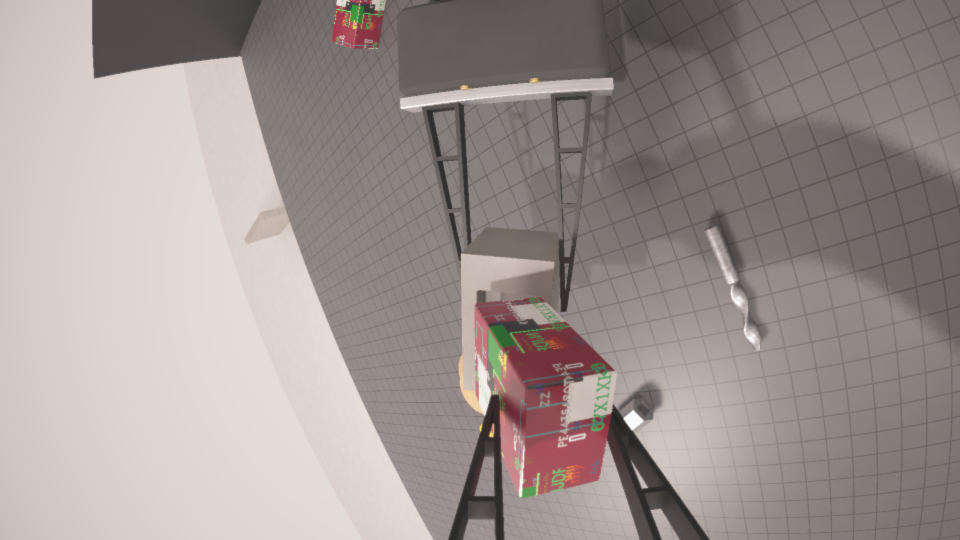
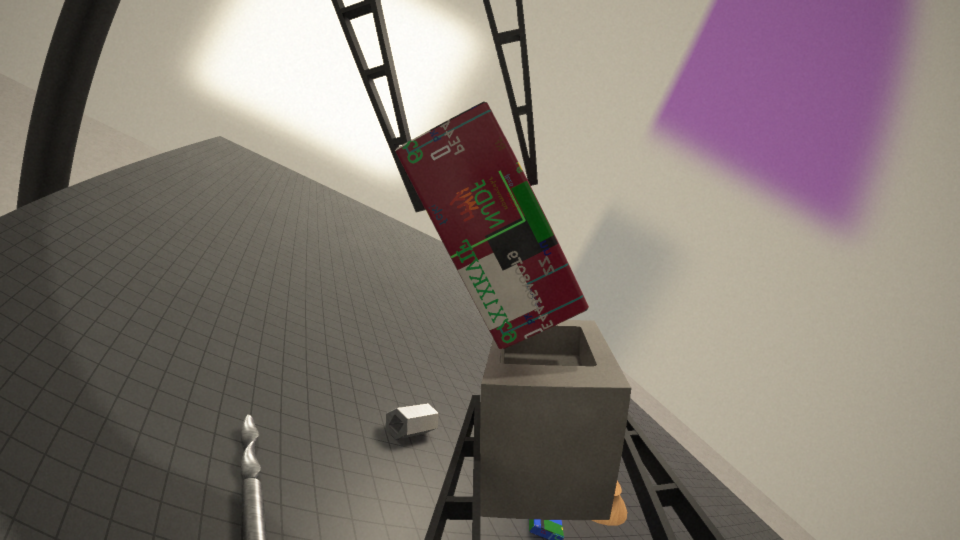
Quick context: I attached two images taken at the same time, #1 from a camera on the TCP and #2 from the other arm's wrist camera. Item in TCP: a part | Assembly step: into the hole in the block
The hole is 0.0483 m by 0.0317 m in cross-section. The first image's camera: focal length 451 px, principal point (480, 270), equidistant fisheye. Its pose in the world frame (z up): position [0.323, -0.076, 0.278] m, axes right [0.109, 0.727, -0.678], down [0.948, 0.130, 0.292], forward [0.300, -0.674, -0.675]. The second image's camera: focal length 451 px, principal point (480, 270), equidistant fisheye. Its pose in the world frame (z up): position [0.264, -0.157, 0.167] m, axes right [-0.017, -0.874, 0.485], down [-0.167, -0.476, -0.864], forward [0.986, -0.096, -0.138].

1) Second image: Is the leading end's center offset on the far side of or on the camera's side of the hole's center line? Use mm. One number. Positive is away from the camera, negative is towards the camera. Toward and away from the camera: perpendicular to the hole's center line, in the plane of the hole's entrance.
-2.7
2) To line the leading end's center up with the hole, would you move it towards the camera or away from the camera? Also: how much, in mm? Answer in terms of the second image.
Away, 2.7 mm
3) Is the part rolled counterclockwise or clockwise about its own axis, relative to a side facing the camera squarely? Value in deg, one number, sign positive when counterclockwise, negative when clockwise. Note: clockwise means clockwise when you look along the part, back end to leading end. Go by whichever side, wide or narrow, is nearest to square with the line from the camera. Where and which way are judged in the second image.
-5
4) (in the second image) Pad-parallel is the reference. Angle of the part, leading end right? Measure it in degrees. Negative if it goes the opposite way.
14
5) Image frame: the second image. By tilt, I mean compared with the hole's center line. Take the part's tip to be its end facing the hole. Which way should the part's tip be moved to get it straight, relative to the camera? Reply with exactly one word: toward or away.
toward
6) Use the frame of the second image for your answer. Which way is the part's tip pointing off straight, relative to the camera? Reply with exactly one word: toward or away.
away
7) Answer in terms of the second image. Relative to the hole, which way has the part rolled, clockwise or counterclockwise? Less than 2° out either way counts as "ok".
ok
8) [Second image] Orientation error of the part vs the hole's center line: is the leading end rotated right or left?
Right
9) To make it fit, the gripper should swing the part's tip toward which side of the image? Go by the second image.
Left
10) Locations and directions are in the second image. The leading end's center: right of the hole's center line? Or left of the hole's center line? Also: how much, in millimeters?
Left, 2.4 mm
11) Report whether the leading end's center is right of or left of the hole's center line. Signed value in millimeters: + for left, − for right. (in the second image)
2.4
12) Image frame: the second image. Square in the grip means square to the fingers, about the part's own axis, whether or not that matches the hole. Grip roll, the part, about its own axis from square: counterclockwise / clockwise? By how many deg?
0°
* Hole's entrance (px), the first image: (508, 338)
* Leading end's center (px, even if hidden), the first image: (508, 348)
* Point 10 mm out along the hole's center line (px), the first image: (503, 348)
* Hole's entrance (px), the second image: (545, 342)
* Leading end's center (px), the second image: (540, 309)
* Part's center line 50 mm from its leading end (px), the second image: (476, 182)
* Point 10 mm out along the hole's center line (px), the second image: (547, 316)
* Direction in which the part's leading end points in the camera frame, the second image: [0.46, 0.88, 0.14]
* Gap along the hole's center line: 13.1 mm
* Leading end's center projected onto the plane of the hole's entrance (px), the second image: (539, 344)
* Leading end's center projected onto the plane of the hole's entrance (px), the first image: (513, 334)
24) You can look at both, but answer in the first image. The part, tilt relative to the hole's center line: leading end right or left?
Left
